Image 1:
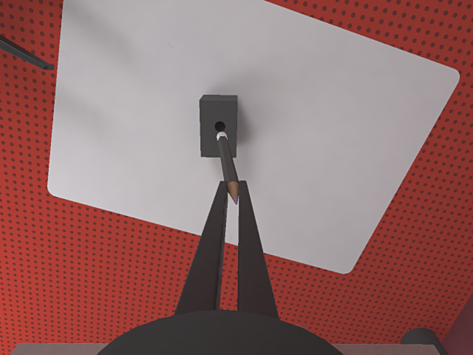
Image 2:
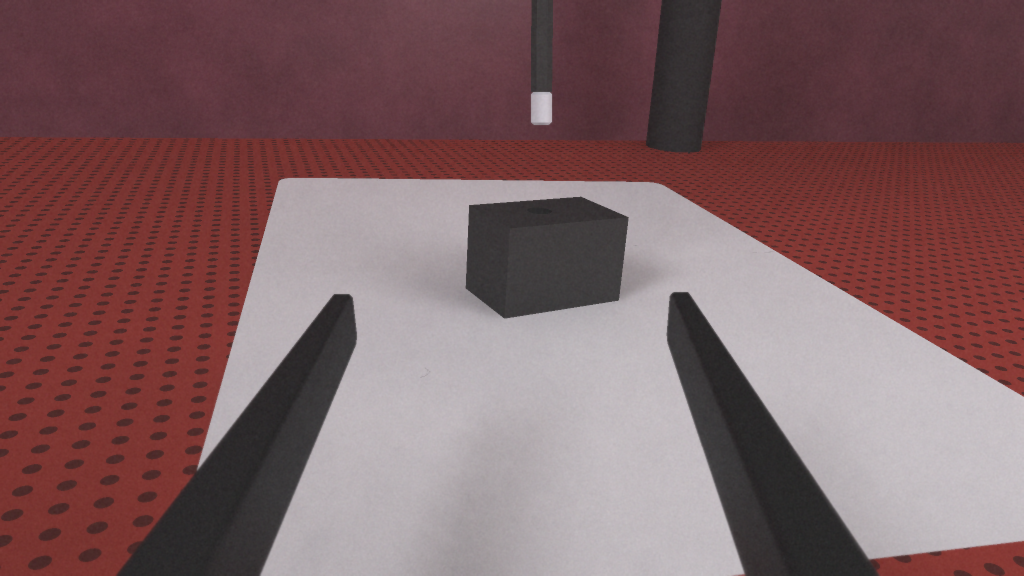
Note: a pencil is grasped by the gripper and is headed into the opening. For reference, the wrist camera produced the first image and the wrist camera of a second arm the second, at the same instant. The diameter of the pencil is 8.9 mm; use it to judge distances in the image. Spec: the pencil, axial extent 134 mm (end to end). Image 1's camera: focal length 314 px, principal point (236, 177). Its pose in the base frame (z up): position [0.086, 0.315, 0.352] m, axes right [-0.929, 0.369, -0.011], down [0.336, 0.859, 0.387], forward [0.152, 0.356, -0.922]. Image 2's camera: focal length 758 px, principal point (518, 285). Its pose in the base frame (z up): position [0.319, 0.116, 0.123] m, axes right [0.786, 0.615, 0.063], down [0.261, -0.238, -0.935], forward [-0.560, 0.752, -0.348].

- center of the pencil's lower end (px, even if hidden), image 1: (221, 136)
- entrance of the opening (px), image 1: (219, 126)
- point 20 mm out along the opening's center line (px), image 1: (218, 131)
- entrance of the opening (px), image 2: (539, 210)
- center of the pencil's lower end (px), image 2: (541, 124)
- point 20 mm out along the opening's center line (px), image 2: (542, 165)
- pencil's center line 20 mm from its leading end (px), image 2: (541, 75)
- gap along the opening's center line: 3.7 cm
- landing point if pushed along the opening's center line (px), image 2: (535, 208)
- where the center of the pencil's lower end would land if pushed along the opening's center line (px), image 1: (223, 126)
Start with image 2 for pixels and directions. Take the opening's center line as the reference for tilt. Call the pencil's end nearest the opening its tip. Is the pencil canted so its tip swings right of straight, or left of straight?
Right
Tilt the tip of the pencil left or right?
Left
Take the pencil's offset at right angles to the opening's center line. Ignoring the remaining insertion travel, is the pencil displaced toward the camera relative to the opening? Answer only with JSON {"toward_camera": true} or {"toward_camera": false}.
{"toward_camera": false}
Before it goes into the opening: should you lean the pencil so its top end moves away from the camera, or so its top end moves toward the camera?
toward
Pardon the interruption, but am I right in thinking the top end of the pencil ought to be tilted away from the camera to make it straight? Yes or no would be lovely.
No
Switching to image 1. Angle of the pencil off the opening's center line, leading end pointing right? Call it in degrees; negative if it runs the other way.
-6
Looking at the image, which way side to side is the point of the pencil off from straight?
Left
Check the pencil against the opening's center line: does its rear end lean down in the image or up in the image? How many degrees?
0°
